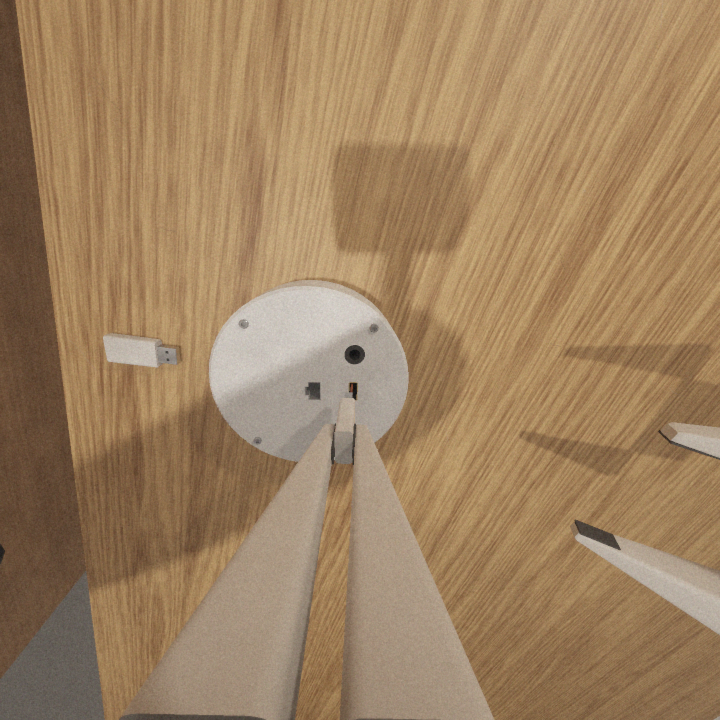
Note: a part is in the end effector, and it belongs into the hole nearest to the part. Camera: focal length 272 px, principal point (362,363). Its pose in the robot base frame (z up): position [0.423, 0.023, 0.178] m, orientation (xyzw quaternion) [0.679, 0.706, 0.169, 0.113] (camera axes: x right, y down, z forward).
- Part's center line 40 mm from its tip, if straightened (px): (350,444)
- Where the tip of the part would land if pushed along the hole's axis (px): (348,391)
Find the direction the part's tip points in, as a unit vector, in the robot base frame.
[0.00, 0.08, -1.00]
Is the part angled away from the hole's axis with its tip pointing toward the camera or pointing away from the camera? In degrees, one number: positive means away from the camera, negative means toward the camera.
0.5
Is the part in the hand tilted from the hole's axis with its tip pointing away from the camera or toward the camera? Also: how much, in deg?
Away, 0.5°
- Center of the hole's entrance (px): (353,391)
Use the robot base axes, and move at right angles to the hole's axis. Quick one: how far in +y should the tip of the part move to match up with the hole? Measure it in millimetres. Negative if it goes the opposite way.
3.1
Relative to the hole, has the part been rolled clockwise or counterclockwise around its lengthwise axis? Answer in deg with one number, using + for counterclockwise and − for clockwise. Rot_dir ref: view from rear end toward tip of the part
2.2
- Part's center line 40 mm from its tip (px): (344,444)
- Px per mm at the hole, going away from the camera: 1.4
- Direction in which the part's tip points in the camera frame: [0.01, -0.39, 0.92]
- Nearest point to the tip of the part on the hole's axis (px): (353,400)
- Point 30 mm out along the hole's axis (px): (355,418)
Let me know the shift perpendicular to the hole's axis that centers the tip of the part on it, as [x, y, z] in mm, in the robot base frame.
[-0.2, 3.1, 0.0]
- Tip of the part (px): (348,400)
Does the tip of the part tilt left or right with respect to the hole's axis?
Right
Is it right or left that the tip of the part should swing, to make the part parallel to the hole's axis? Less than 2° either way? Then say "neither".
Left
